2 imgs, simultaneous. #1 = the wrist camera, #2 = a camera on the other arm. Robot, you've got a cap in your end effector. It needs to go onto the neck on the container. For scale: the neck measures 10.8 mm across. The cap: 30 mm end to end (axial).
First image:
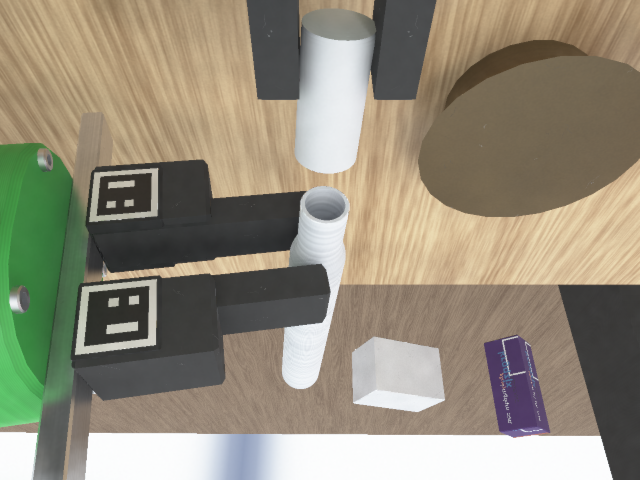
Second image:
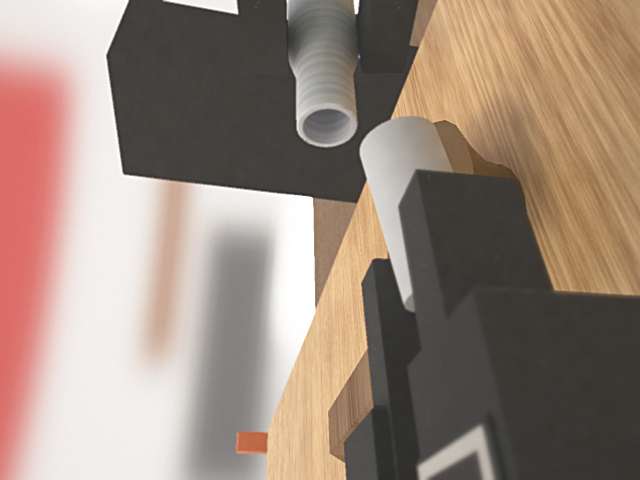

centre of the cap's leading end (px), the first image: (325, 155)
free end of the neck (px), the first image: (325, 204)
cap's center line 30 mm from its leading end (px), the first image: (339, 24)
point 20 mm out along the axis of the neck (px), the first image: (335, 136)
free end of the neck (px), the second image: (327, 127)
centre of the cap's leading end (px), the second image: (397, 143)
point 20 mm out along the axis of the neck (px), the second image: (331, 220)
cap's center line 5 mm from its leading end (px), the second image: (405, 164)
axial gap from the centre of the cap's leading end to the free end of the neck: 1.9 mm
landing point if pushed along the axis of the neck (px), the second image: (396, 135)
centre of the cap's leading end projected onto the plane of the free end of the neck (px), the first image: (324, 160)
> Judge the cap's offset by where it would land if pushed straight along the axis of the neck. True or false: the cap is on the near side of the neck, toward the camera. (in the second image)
False
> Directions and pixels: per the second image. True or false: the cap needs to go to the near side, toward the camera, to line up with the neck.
True
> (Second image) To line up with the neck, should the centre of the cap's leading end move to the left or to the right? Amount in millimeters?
left, 12.2 mm
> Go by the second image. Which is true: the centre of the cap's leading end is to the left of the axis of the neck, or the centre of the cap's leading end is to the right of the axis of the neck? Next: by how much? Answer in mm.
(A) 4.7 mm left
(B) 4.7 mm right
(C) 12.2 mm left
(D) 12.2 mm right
D
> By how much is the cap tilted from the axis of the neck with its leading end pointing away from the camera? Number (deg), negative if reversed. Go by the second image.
-3
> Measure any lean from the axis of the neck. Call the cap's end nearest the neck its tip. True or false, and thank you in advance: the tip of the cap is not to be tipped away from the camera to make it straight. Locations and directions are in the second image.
False
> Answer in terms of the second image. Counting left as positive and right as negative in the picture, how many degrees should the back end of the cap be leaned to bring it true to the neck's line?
9°
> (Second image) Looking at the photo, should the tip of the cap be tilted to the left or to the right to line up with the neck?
To the right.
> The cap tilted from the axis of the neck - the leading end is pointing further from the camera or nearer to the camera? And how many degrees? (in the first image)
nearer, 9°
